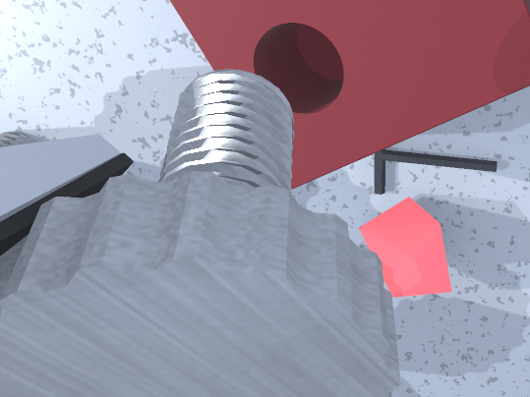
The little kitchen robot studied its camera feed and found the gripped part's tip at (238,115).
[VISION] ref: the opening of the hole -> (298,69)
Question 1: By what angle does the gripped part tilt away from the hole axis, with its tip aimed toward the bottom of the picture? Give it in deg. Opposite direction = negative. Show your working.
Tip at (238,115)
50 mm back along its center line: (206,331)
If it were straight, that would be at (73,239)
The difference has a component of 109.5 px toward the bottom of the picture
At about 7.3 px/mm, that's 109.5 / 7.3 = 15.0 mm
Its tail end leans asin(15.0 / 50) = 17° that way, so its tip points toward the top of the picture
Answer: -17
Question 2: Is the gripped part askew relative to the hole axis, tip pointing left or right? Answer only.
Left
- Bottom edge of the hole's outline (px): (304,113)
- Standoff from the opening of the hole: 36.6 mm
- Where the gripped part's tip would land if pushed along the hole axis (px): (298,69)
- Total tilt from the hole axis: 22°
